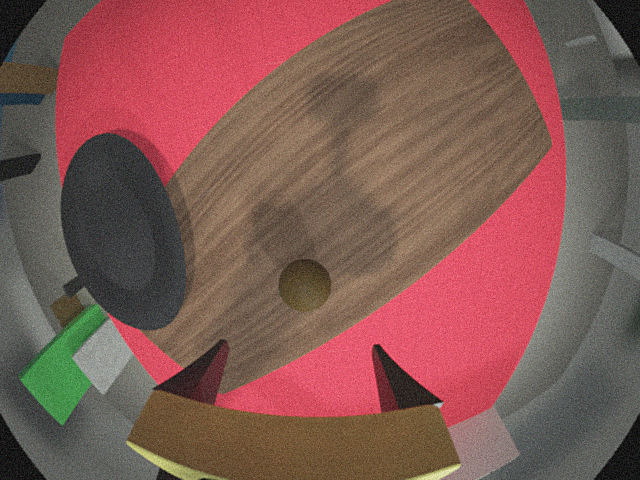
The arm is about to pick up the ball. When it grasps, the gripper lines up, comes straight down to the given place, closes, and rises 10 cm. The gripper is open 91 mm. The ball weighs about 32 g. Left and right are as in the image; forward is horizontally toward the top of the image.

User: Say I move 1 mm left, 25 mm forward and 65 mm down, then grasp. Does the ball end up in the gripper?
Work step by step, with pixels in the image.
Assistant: Open fingertips: [246, 265] and [357, 267]
Their height above the table: 32 mm
Way in: clear.
The fingers overlap it by 6 mm from their tips.
They only catch its edge, so the first finger pushes it aside.
Answer: No.

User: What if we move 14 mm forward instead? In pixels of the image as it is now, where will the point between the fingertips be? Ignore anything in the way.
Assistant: [297, 333]

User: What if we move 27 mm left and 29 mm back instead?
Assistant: [262, 374]

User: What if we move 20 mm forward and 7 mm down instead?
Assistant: [297, 318]

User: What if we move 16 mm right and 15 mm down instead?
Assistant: [323, 334]

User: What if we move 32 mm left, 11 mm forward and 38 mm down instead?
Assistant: [258, 300]

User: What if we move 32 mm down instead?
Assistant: [301, 317]

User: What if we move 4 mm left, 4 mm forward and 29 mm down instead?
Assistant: [295, 315]
